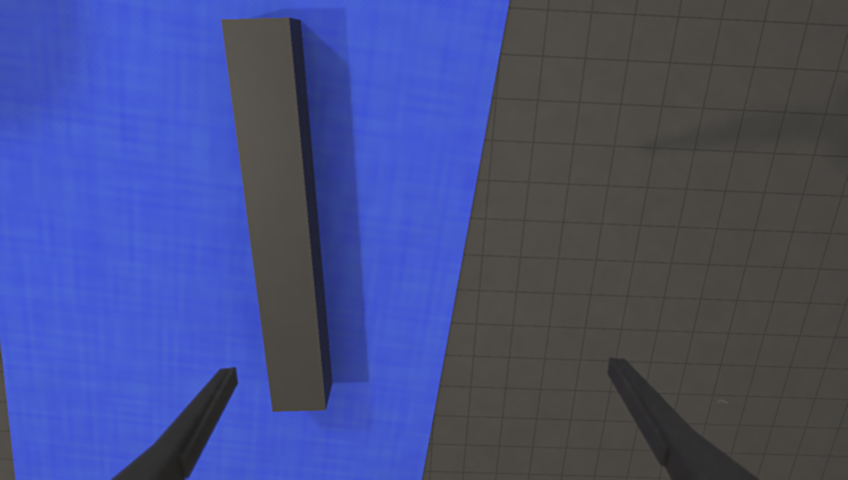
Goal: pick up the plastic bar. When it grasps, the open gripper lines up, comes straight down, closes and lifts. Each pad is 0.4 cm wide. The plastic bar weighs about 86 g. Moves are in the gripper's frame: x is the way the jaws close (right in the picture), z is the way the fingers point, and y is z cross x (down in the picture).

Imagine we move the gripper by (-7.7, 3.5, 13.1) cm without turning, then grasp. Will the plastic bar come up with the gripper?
Yes

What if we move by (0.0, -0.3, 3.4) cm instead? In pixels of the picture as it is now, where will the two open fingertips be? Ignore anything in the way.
(274, 293) and (567, 286)

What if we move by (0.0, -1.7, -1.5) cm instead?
(200, 338) and (643, 327)

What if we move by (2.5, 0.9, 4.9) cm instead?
(376, 305) and (636, 298)
